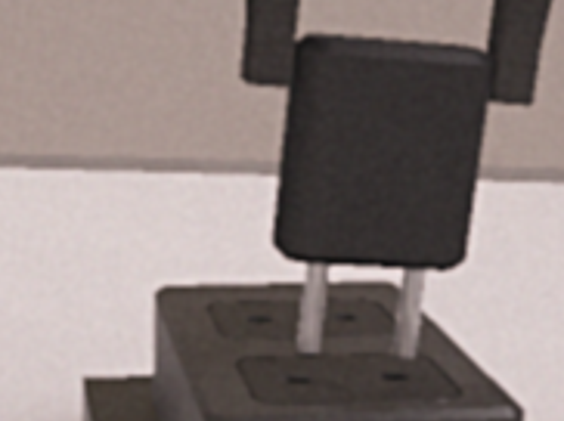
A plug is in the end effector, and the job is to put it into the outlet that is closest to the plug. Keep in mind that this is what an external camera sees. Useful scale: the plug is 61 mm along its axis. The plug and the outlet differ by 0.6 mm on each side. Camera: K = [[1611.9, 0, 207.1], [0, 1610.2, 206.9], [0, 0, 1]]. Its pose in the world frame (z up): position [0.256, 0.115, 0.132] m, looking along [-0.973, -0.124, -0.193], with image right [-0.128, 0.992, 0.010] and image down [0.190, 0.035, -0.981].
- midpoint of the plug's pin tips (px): (355, 354)
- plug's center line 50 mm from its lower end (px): (387, 99)
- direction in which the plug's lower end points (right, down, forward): [-0.10, 0.97, 0.23]
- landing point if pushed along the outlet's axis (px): (355, 374)
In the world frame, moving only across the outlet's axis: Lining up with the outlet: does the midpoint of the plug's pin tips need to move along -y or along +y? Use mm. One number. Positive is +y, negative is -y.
-2
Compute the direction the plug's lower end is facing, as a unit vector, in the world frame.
[-0.03, -0.09, -1.00]
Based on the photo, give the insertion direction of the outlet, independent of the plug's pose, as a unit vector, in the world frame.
[0.00, 0.00, -1.00]
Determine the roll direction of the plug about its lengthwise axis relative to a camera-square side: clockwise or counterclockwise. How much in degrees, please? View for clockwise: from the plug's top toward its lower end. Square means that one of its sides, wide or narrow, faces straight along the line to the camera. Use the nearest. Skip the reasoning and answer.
counterclockwise, 16°
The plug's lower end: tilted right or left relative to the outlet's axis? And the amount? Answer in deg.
left, 5°
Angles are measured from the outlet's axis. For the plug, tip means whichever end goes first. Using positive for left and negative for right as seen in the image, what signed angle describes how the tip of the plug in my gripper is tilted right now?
5°
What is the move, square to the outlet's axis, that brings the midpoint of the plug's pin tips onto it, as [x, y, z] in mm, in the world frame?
[2.7, -1.7, 0.0]
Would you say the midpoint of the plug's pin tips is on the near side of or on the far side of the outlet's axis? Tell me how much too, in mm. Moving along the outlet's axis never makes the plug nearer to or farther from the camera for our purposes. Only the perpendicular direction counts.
far side, 3 mm
